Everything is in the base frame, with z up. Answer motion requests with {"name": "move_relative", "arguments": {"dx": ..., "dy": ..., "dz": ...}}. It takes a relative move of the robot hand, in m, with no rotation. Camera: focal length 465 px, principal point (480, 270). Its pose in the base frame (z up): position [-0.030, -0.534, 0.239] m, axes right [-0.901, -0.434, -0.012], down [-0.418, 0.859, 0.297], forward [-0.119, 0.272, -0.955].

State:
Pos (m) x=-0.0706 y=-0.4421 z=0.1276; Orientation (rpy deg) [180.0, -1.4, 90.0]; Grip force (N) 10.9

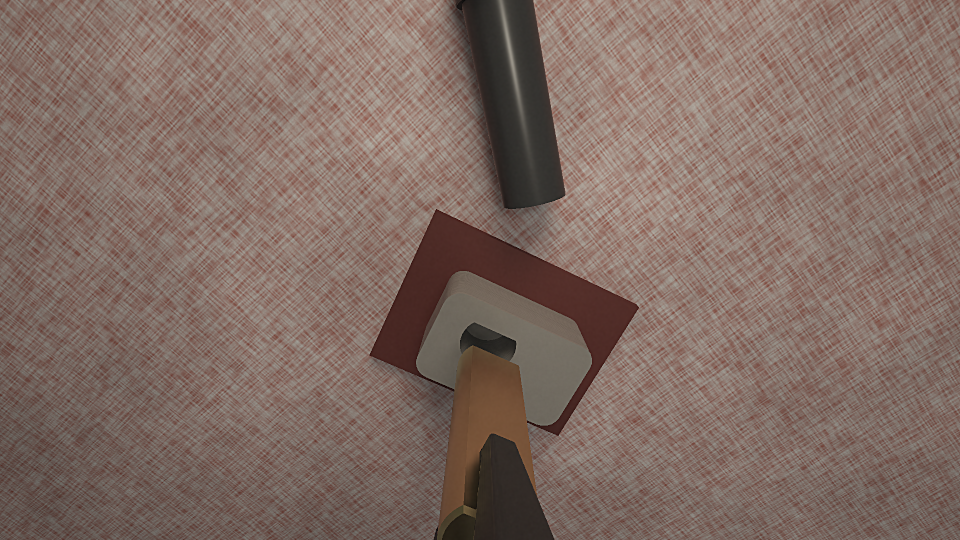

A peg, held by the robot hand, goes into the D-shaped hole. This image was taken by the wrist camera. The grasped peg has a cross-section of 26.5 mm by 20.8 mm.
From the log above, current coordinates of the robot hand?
x=-0.0706 y=-0.4421 z=0.1276

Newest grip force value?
10.9 N
